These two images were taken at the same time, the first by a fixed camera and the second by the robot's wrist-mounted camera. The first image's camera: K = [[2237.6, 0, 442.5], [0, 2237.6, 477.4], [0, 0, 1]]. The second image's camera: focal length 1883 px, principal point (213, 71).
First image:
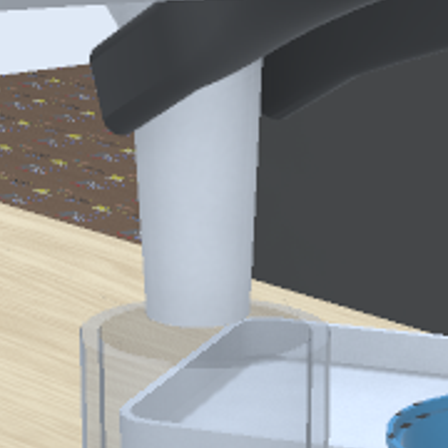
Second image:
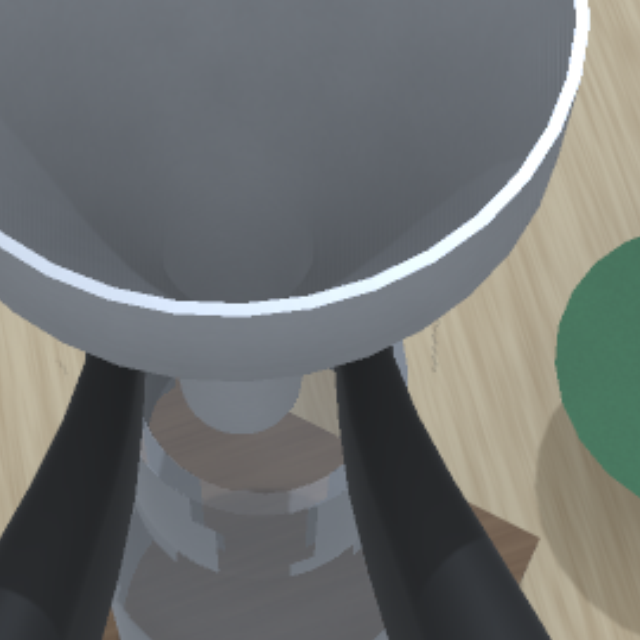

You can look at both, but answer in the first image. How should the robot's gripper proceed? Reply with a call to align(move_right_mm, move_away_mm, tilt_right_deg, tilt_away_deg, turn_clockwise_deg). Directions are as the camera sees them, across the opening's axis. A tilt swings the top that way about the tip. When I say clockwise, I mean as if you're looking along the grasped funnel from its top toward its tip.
align(0.8, 2.1, 0, 0, 0)
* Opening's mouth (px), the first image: (205, 330)
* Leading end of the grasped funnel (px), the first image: (198, 313)
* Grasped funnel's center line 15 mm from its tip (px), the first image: (196, 177)
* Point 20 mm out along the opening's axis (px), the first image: (205, 151)
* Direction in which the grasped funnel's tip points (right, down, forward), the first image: [-0.03, 0.94, 0.34]
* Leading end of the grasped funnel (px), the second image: (241, 376)
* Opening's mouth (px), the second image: (260, 371)
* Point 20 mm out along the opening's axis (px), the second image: (259, 285)
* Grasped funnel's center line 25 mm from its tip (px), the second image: (237, 261)
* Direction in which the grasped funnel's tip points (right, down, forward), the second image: [0.02, 0.51, 0.86]
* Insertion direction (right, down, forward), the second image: [0.02, 0.50, 0.86]
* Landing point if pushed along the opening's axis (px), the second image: (241, 386)
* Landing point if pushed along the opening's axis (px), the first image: (198, 336)
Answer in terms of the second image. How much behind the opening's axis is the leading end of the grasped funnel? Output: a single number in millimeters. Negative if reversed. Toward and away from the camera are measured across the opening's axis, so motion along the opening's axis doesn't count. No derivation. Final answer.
-1.5
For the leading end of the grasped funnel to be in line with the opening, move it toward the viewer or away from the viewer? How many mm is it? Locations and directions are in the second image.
1.5 mm away
